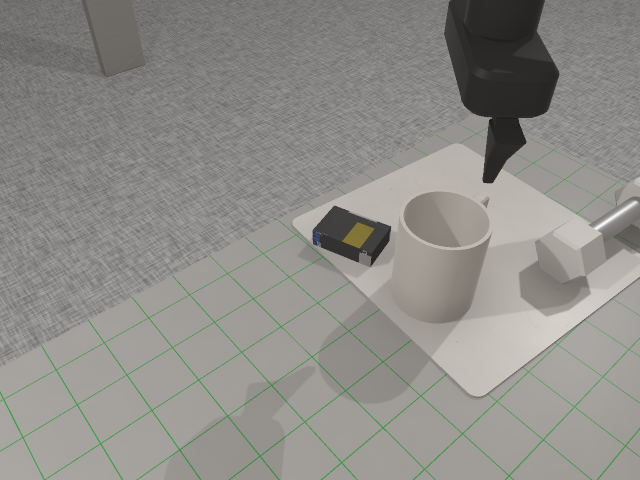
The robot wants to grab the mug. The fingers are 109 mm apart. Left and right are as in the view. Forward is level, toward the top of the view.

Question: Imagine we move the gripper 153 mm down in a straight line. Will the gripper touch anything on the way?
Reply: Yes.
